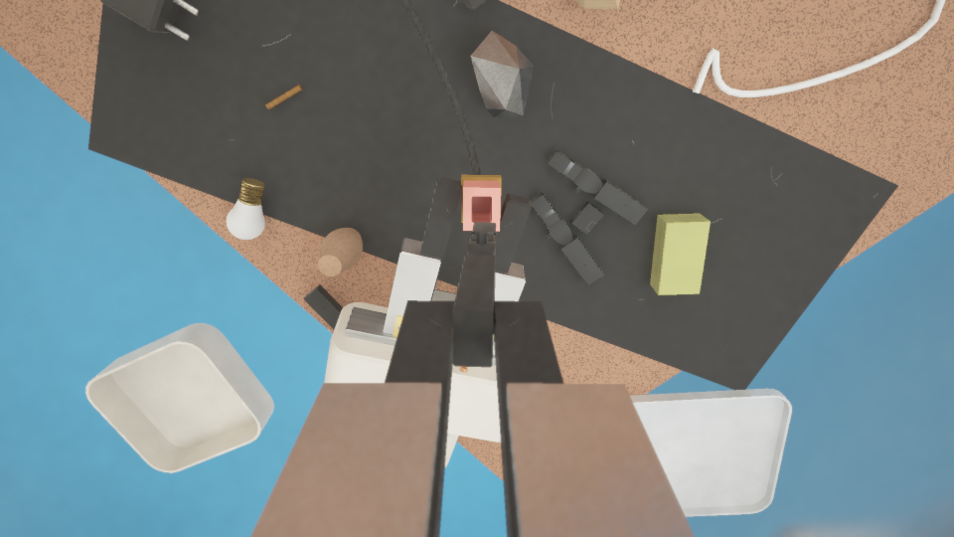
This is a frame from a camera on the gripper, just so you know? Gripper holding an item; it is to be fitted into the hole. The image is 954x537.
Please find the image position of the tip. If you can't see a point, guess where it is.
[484, 236]
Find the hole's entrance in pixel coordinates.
[481, 209]
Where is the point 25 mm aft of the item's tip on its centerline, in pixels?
[482, 255]
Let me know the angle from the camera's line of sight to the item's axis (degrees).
17 degrees
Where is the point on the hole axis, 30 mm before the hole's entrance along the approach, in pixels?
[482, 223]
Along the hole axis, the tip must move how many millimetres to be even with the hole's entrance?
Unclear from nearly end-on: roughly 15 to 41 mm. A side view would settle it.
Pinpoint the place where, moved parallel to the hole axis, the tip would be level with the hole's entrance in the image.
[483, 217]
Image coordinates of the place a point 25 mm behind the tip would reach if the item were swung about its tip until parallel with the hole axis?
[485, 253]
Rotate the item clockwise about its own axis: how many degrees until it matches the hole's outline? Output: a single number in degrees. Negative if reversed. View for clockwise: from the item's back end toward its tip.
0
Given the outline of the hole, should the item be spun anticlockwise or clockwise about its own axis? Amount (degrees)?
0 degrees
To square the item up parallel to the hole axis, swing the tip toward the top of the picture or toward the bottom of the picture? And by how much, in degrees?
down, 2 degrees
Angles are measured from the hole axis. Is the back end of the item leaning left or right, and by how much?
Left, 3°
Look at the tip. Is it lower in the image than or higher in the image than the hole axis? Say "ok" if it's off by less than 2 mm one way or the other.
lower
